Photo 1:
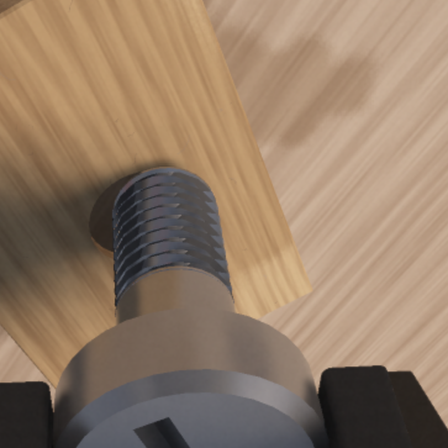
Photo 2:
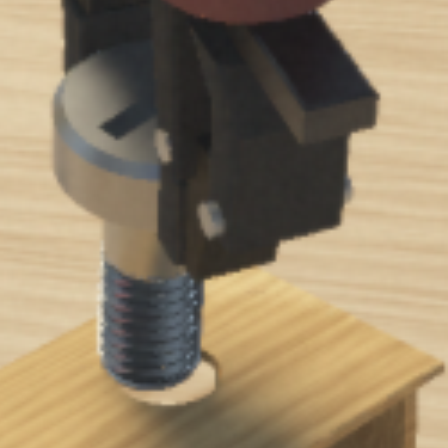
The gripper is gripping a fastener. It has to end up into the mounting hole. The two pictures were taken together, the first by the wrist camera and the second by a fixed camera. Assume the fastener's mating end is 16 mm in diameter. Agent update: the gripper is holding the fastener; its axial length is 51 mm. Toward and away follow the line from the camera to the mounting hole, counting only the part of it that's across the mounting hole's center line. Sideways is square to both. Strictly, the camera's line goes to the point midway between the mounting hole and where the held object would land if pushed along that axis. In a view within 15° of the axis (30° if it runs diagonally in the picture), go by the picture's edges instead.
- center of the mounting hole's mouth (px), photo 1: (142, 218)
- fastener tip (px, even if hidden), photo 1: (164, 211)
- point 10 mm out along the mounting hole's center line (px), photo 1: (159, 260)
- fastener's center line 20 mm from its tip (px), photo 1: (173, 297)
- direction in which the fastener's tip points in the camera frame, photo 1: [-0.04, -0.74, 0.67]
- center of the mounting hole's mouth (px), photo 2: (168, 373)
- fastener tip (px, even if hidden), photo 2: (149, 356)
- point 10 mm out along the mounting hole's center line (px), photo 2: (167, 317)
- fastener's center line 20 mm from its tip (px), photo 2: (152, 260)
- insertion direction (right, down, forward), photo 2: [0.01, 0.93, 0.38]
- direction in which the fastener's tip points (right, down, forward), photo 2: [-0.04, 0.82, 0.56]
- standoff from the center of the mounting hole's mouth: 1.7 mm
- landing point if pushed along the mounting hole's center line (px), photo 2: (149, 365)
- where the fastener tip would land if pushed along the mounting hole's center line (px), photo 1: (161, 204)
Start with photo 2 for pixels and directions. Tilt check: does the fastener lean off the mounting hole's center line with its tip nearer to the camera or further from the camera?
further
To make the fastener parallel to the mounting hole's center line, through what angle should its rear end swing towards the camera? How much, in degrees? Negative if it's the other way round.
-12
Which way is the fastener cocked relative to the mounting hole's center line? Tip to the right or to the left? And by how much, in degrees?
2 degrees left
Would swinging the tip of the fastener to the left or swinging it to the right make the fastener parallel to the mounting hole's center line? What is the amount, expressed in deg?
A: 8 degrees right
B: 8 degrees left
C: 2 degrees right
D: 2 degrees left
C
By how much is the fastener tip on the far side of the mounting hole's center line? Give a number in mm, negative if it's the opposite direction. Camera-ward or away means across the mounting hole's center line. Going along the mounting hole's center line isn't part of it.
2.1
